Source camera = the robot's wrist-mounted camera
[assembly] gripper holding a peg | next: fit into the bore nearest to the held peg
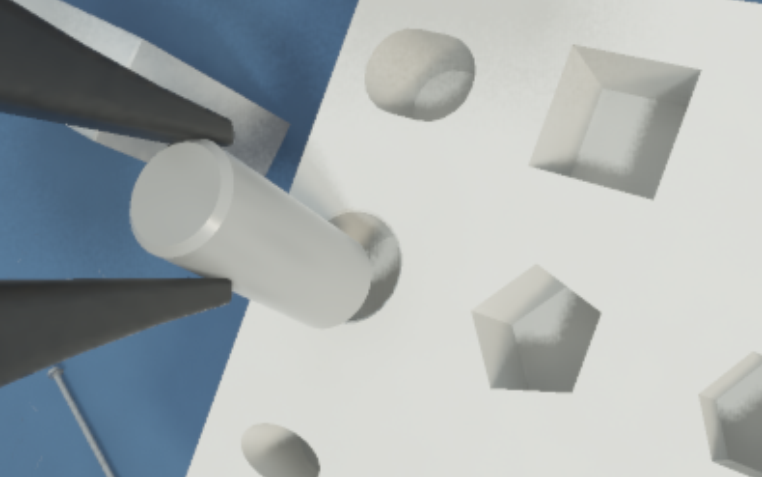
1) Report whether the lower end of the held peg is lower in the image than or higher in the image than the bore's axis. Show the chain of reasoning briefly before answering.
Tip at [330, 282], bore at [348, 265]
Gap along the axis ≈ 6.7 mm
Pushed straight in, it lands at [346, 287]
Its miss has a component of 21.8 px toward the bottom of the picture
Scale that way ≈ 5.06 px/mm
Offset = 21.8 / 5.06 = 4.3 mm
Answer: Lower
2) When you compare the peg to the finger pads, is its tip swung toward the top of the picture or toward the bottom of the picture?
Down
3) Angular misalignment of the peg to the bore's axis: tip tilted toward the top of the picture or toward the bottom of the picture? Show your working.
Tip at [330, 282]
30 mm back along its center line: [244, 233]
If it were straight, that would be at [240, 254]
The difference has a component of 21.3 px toward the top of the picture
At about 6.14 px/mm, that's 21.3 / 6.14 = 3.5 mm
Its rear end leans asin(3.5 / 30) = 7° that way, so its tip points toward the bottom of the picture
Answer: Down
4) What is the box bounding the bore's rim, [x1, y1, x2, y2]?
[300, 211, 399, 320]
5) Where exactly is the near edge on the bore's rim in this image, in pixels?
[395, 280]
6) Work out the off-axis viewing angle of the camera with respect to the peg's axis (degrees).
33
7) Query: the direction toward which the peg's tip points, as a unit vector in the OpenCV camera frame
[0.44, 0.27, 0.86]
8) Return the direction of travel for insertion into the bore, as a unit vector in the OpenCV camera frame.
[0.46, 0.15, 0.87]
